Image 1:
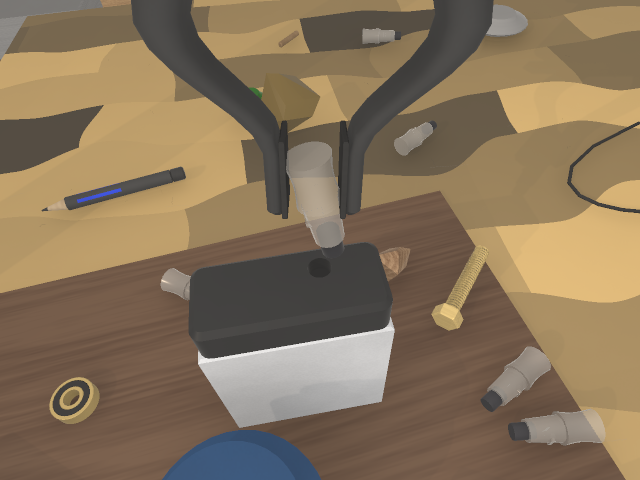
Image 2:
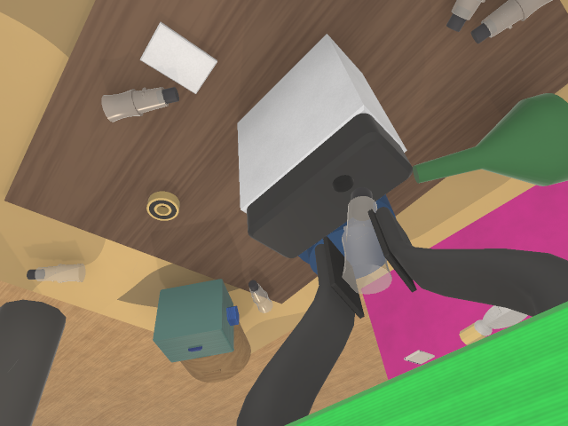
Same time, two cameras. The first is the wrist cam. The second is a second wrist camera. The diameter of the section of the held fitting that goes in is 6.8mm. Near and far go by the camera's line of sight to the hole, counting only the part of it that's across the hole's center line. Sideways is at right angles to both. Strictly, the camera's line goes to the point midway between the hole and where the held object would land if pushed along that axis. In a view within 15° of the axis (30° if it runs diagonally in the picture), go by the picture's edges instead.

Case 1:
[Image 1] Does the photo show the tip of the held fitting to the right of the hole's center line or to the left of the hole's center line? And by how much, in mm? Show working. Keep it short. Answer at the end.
Tip at (333, 250), hole at (319, 267)
Gap along the axis ≈ 9.1 mm
Pushed straight in, it lands at (334, 267)
Its miss has a component of 14.5 px to the right
Scale that way ≈ 3.13 px/mm
Offset = 14.5 / 3.13 = 4.6 mm
=> 4.6 mm right
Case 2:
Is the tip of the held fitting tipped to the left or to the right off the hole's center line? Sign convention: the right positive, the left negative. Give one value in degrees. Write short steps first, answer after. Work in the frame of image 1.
Tip at (333, 250)
30 mm back along its center line: (310, 169)
If it were straight, that would be at (330, 177)
The difference has a component of 19.6 px to the left
At about 3.95 px/mm, that's 19.6 / 3.95 = 5.0 mm
Its tail end leans asin(5.0 / 30) = 10° that way, so its tip points to the right
=> 10
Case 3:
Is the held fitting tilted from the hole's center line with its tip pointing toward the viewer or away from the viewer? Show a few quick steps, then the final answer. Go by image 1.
If it were straight, the held fitting would be seen about 38° from end-on
It's seen about 46° from end-on
Its tail end leans 46 - 38 = 8° away from the viewer, so its tip points toward the viewer
=> Toward
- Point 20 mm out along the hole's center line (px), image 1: (316, 226)
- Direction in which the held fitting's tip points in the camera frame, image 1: [0.22, 0.71, 0.67]
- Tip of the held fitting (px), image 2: (361, 194)
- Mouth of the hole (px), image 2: (343, 183)
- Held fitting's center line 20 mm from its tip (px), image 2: (364, 239)
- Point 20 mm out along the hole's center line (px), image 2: (356, 224)
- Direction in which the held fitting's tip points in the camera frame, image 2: [0.11, -0.69, 0.72]
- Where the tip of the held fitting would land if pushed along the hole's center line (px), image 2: (355, 177)
